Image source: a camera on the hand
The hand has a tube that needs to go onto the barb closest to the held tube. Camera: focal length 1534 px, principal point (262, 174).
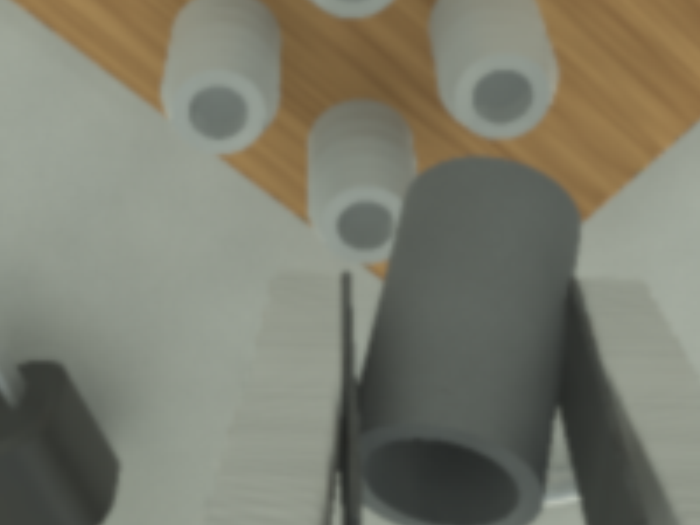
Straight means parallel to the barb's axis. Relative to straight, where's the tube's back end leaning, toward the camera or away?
It's leaning away from the camera.

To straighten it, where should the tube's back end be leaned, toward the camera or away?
It should be leaned toward the camera.

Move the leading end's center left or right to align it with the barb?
right

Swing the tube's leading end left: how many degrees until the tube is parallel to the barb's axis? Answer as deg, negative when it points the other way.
17

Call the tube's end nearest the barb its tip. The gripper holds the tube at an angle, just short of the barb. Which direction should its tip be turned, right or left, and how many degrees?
Left, 17 degrees

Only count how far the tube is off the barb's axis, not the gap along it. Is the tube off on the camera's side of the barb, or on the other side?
the other side

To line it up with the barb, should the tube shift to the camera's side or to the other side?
the camera's side
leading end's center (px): (491, 217)
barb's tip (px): (502, 96)
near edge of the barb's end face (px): (493, 54)
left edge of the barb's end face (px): (455, 107)
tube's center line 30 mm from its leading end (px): (453, 412)
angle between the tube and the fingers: 22°
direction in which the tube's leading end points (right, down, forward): [0.24, -0.72, 0.66]
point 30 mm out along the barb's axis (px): (530, 207)
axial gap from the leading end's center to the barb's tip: 24.1 mm
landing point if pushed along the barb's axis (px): (473, 128)
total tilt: 22°
